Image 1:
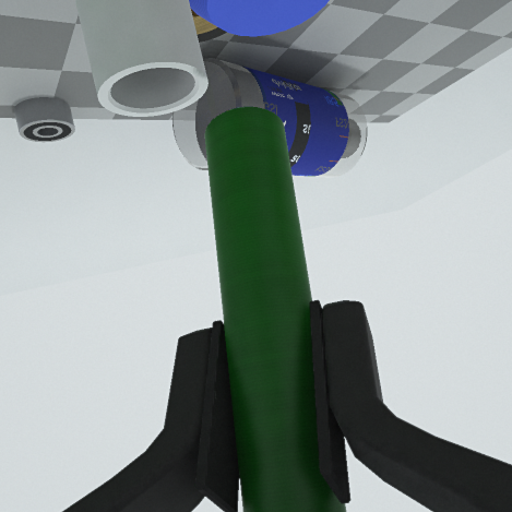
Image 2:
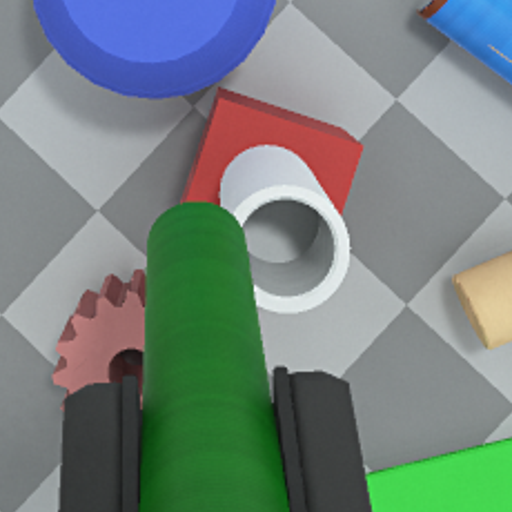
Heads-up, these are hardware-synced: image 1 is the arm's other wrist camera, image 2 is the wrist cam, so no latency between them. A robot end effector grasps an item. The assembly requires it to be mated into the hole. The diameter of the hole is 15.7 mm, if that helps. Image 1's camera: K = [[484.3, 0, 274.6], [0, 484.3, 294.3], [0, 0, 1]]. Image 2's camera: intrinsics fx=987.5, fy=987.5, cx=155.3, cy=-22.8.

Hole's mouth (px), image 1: (154, 92)
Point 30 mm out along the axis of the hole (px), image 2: (303, 302)
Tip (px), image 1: (244, 130)

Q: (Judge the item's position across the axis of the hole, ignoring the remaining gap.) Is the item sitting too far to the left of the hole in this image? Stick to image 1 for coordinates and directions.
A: No

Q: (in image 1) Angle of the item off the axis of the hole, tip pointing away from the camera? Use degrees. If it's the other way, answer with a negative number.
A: +16

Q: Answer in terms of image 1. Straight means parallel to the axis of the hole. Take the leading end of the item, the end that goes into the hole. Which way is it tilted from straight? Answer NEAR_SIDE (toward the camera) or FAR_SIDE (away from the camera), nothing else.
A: FAR_SIDE
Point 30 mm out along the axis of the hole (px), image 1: (191, 247)
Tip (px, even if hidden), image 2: (196, 243)
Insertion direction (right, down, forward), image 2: [0.05, 0.04, 1.00]
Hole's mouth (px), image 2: (286, 249)
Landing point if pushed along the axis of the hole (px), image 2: (197, 228)
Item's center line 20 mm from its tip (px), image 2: (201, 321)
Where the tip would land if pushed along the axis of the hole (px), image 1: (231, 75)

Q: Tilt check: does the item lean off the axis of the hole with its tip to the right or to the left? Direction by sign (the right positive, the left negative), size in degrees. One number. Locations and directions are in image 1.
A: +6

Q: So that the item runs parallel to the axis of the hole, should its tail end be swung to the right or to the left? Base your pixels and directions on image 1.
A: Right

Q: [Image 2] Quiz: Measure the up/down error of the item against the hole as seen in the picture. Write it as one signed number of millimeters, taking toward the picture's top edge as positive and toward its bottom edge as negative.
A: +3.1 mm

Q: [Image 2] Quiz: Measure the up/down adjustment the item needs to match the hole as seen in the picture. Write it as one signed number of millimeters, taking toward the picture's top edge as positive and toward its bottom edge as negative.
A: -3.1 mm
